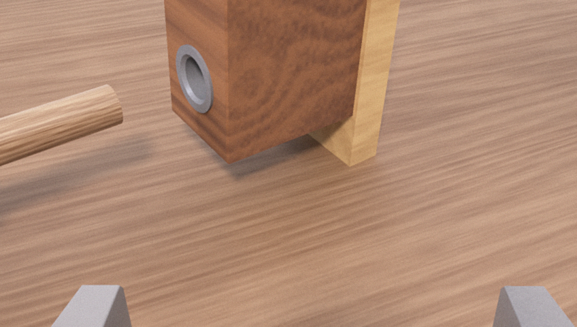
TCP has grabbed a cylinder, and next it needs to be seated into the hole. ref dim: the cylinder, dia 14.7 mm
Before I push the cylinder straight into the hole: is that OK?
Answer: Yes. It's lined up and straight, so push it straight in.
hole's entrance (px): [192, 79]
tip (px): [113, 104]
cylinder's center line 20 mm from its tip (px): [59, 122]
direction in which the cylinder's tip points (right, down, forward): [0.80, -0.35, 0.49]
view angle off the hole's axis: 66°
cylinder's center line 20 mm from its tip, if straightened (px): [58, 121]
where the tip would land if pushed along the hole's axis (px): [193, 79]
